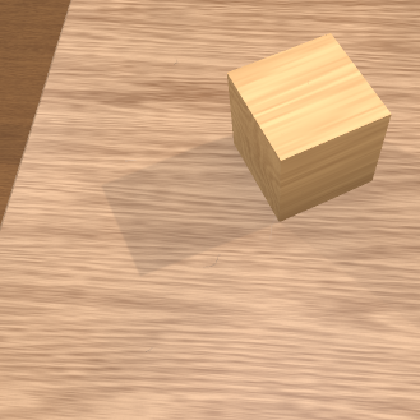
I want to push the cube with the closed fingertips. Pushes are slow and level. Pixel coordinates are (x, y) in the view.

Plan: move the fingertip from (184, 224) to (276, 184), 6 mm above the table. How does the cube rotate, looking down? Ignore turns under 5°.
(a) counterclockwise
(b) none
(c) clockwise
a
